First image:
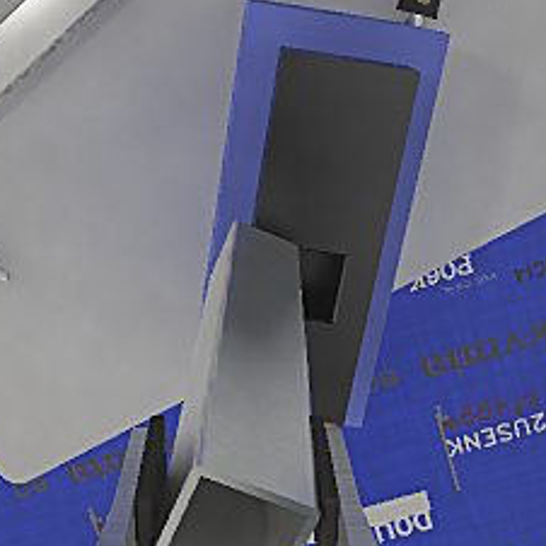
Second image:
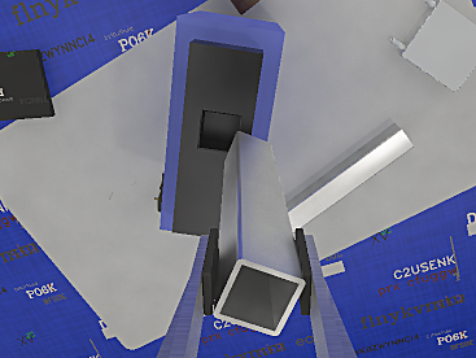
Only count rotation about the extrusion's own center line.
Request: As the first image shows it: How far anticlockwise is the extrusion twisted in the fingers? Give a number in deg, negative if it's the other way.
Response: -23
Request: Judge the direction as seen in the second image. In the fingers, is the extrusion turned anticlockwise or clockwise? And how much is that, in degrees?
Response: 23 degrees clockwise
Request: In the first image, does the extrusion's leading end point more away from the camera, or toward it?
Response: away
